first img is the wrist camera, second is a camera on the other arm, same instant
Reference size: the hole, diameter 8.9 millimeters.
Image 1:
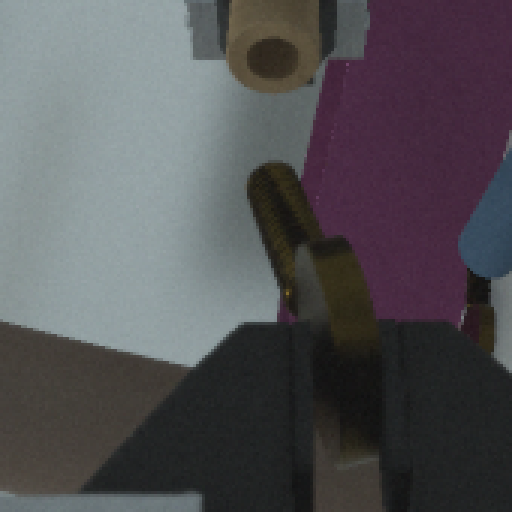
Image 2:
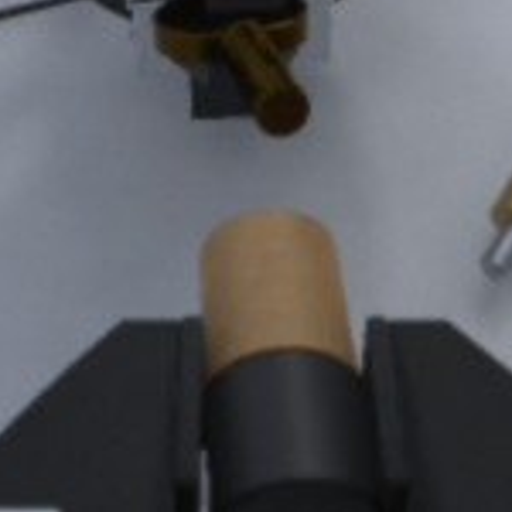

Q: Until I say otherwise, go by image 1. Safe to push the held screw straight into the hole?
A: Not yet. Swing the held screw's tail end 15° left and 11° to the far side, pivoting on its tip. Shift the held screw 4.2 mm to the near side. Then push it straight in.

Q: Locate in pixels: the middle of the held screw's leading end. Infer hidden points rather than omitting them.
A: (271, 182)

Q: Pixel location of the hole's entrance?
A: (273, 59)

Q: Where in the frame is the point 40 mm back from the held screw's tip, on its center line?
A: (361, 410)

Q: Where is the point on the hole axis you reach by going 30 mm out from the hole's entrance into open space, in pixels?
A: (268, 200)

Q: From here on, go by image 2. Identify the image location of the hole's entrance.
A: (267, 254)

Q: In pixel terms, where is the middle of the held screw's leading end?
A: (283, 112)

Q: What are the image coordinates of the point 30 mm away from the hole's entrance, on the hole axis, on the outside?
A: (248, 77)

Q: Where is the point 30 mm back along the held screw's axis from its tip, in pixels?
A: (233, 26)

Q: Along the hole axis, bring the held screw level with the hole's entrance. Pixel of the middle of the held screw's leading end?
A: (303, 253)

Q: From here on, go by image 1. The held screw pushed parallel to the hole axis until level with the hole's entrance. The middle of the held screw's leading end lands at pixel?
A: (274, 78)

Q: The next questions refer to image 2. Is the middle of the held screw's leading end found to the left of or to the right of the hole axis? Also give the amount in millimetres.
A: Right, 4.1 mm

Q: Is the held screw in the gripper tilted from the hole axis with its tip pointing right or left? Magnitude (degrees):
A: Right, 11°
